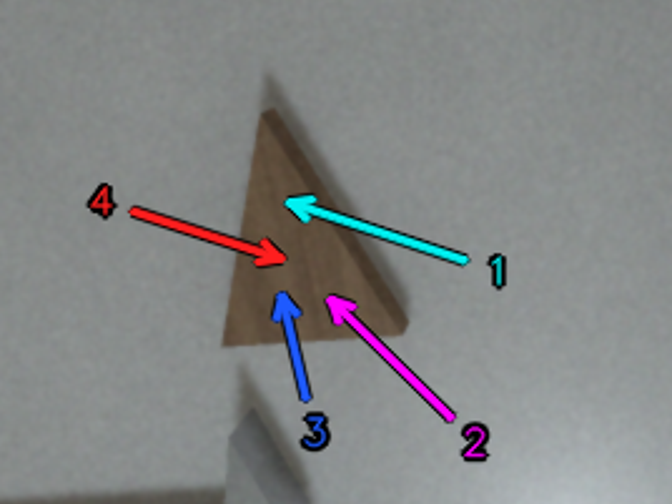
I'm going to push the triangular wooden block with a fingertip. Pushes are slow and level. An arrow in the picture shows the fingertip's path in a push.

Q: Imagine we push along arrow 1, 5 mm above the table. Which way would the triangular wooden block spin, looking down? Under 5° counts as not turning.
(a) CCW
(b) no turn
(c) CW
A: a
